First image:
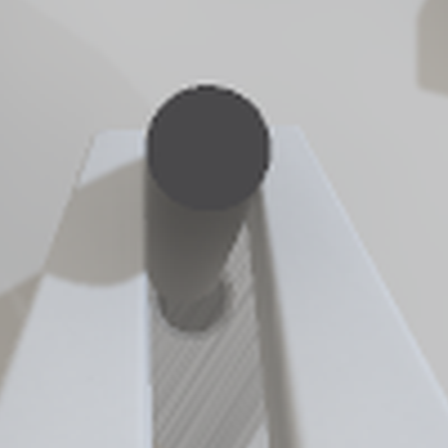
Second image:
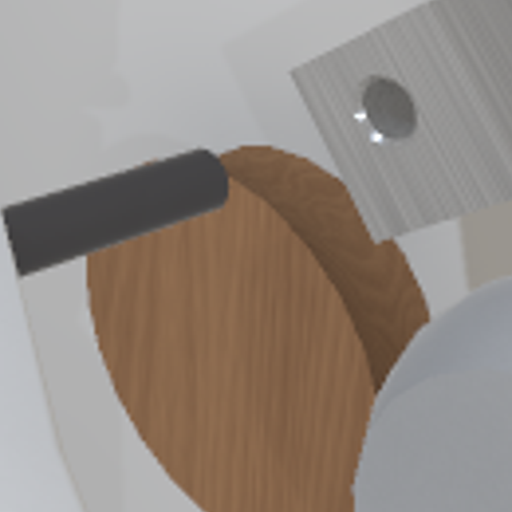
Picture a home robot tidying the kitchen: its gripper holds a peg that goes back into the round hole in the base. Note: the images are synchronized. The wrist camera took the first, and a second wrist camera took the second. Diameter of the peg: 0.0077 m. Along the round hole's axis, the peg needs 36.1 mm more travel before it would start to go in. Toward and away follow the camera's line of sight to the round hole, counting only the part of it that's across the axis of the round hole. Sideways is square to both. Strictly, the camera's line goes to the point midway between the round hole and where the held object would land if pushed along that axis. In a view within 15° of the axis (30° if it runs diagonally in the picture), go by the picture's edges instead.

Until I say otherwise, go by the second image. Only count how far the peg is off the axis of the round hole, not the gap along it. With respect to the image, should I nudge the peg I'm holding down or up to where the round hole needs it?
down

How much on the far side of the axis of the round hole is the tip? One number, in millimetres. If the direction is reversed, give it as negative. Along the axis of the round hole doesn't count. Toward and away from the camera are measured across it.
1
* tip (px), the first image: (183, 263)
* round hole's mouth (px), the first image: (192, 296)
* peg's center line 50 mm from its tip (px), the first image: (202, 175)
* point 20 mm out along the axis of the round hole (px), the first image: (187, 286)
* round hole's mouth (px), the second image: (385, 111)
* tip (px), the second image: (206, 179)
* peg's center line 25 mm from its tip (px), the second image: (54, 228)
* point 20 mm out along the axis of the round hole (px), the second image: (295, 150)
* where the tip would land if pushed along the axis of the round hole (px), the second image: (377, 105)
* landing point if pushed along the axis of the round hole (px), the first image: (192, 284)
